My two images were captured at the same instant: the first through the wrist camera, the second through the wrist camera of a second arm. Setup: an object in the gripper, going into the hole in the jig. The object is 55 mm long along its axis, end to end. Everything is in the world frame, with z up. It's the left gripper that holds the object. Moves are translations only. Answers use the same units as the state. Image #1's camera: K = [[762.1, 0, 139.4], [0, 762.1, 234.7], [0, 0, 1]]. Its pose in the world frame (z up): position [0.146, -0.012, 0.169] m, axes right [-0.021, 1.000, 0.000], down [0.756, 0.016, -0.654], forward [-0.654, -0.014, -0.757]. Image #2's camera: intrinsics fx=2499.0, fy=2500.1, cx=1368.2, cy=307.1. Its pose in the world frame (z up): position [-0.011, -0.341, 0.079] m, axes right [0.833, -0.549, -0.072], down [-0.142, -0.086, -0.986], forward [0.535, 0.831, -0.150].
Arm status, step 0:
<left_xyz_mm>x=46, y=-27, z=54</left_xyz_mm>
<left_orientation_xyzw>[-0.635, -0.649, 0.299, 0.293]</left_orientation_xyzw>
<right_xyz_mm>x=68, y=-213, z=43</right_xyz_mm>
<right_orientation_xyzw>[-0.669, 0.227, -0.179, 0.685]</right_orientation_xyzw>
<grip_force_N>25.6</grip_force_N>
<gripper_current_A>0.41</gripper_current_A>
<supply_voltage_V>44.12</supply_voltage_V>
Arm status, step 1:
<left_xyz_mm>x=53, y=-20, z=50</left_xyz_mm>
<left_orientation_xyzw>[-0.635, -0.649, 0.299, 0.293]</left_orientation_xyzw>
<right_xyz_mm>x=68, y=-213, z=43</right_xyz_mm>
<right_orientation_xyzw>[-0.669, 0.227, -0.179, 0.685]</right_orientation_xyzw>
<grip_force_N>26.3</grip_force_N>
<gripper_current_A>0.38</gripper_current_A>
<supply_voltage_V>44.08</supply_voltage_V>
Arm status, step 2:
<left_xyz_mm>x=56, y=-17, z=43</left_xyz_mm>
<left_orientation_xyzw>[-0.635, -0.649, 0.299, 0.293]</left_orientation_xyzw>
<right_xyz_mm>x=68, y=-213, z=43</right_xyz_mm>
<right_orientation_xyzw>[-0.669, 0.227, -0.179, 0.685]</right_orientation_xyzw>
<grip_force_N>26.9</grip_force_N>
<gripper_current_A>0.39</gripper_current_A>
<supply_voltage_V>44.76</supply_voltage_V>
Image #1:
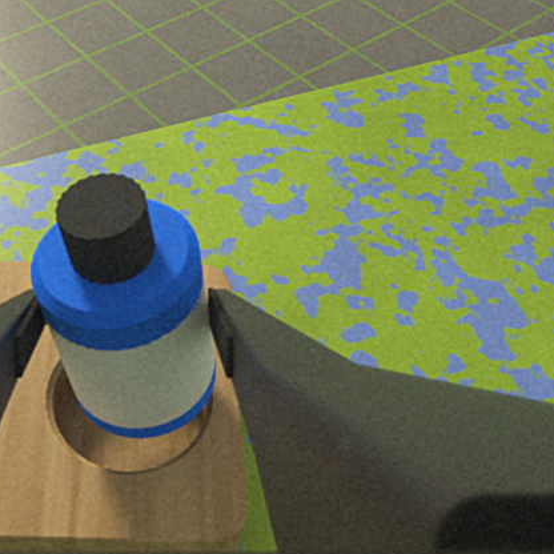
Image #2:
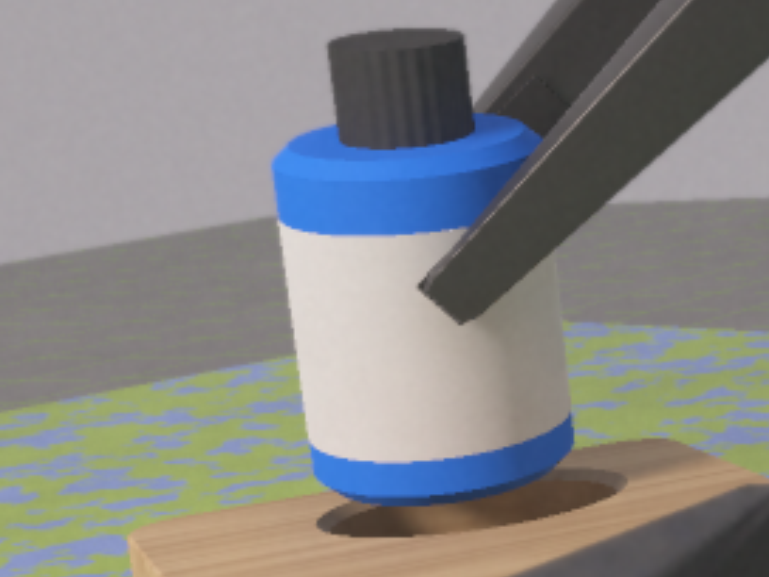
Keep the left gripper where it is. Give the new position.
x=56, y=-17, z=43
